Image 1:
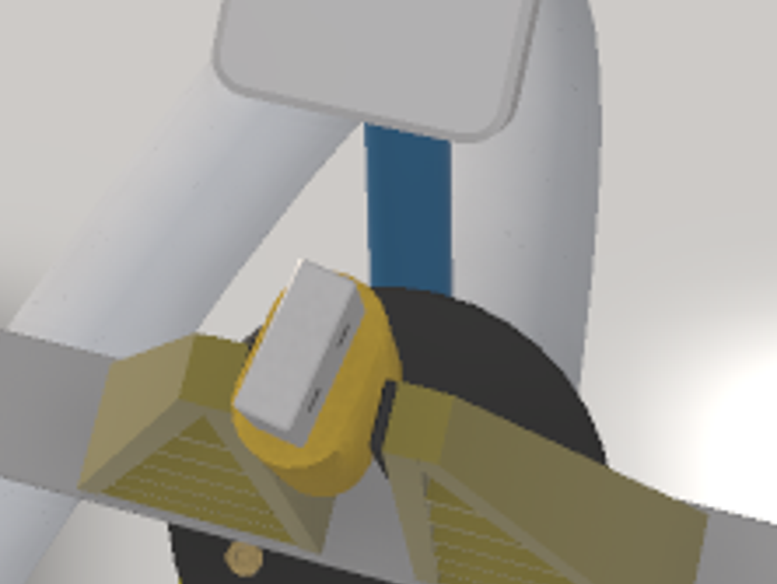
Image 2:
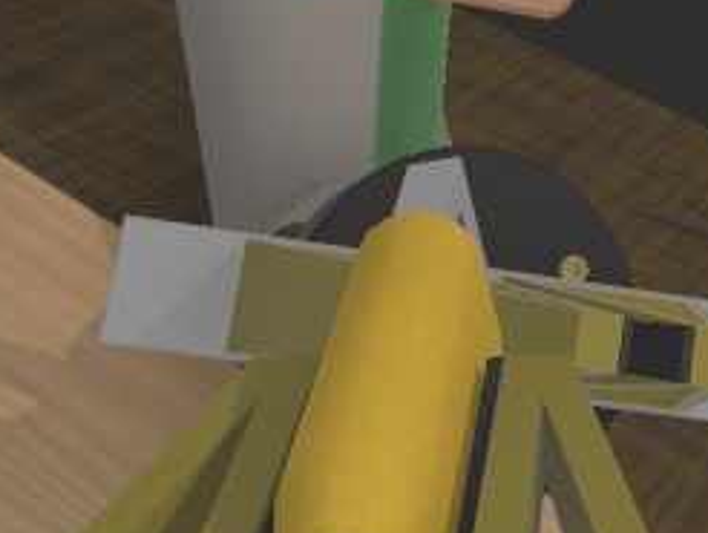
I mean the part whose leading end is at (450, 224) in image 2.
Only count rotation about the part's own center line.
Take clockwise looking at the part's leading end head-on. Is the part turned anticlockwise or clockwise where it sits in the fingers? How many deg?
clockwise, 11 deg
